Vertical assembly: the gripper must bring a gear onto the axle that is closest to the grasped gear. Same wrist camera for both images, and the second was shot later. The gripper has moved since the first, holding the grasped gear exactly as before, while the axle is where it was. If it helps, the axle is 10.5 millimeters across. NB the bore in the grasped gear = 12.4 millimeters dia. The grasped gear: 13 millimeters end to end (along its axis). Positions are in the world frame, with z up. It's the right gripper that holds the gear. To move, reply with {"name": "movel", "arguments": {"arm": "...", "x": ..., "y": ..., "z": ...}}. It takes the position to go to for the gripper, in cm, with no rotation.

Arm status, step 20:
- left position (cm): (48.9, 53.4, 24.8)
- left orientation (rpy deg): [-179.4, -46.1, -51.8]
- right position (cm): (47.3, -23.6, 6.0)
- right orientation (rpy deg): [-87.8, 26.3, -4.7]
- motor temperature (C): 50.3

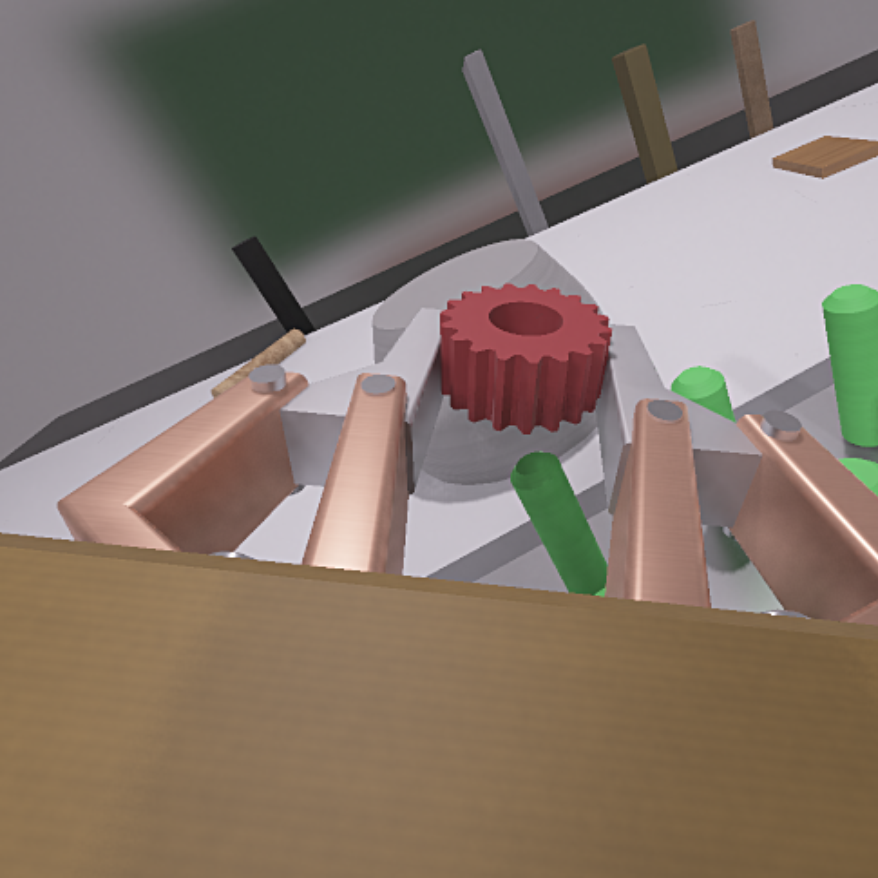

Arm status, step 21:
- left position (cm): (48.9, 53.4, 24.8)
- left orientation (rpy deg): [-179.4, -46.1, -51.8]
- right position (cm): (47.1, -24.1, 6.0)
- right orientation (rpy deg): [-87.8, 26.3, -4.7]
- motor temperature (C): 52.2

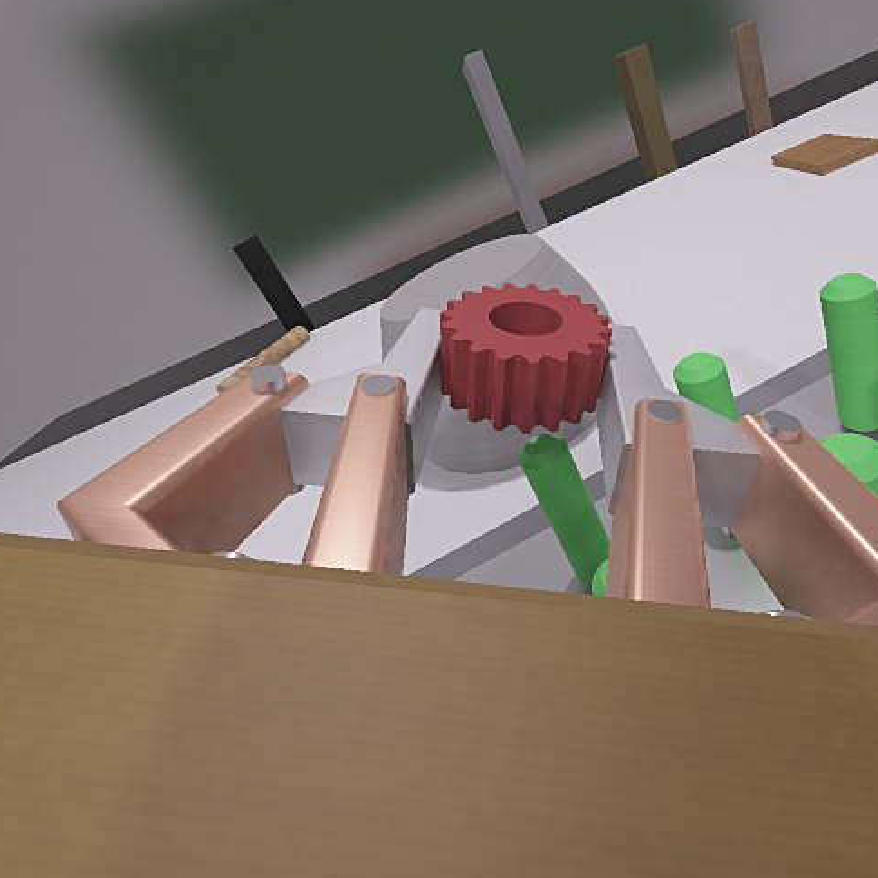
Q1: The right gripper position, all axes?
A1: (47.1, -24.1, 6.0)

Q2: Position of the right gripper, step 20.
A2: (47.3, -23.6, 6.0)

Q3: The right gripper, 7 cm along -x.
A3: {"name": "movel", "arguments": {"arm": "right", "x": 40.1, "y": -24.1, "z": 6.0}}
